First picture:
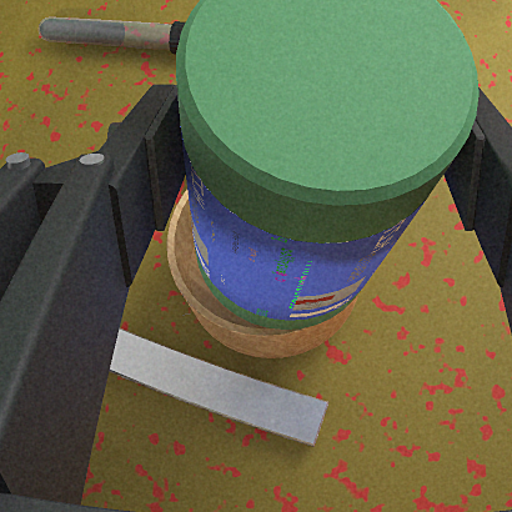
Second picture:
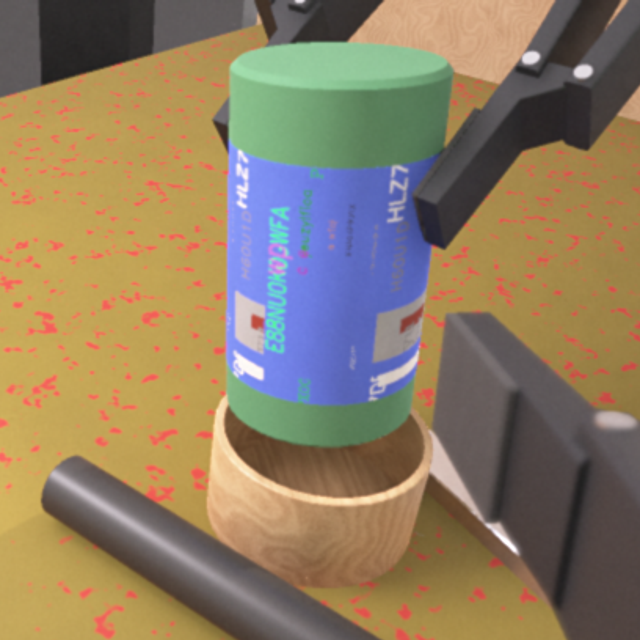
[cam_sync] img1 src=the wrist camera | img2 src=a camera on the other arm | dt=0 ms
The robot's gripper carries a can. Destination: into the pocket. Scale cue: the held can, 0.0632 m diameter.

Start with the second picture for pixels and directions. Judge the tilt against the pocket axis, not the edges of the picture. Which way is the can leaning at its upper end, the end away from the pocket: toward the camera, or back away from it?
Back away from it
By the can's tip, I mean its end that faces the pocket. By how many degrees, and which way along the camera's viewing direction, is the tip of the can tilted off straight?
5° toward the camera
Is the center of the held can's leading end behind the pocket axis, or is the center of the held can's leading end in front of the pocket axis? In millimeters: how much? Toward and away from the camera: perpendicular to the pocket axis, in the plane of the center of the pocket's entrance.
Behind, 7.6 mm
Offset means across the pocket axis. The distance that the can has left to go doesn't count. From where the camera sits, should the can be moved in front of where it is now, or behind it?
in front
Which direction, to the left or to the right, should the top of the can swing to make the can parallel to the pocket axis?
Right
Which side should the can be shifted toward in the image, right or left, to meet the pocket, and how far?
Right, 3.7 mm
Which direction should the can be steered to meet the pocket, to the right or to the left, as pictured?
It should be steered to the right.
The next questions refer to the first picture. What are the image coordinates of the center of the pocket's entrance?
(266,237)
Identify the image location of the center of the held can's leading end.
(284,243)
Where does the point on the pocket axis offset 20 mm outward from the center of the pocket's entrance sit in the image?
(262,215)
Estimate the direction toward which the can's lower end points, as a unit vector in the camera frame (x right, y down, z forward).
[-0.13, 0.49, 0.86]
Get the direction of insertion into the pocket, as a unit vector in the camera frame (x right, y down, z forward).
[0.00, 0.52, 0.85]
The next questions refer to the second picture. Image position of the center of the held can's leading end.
(317,400)
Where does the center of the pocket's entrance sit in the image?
(323,429)
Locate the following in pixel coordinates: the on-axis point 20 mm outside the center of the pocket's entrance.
(332,381)
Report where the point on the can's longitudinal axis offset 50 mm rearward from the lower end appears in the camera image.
(326,265)
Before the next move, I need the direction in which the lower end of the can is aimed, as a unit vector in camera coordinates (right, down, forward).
[0.01, 0.87, 0.49]
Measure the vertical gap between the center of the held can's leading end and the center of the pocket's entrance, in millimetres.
6.0 mm
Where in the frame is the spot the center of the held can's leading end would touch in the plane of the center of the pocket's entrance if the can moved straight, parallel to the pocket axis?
(315,413)
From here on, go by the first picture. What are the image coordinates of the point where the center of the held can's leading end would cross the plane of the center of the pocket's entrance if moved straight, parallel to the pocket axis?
(285,250)
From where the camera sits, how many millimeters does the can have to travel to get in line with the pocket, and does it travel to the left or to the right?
6.2 mm, to the left
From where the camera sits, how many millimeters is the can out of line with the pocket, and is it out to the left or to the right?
6.2 mm, to the right
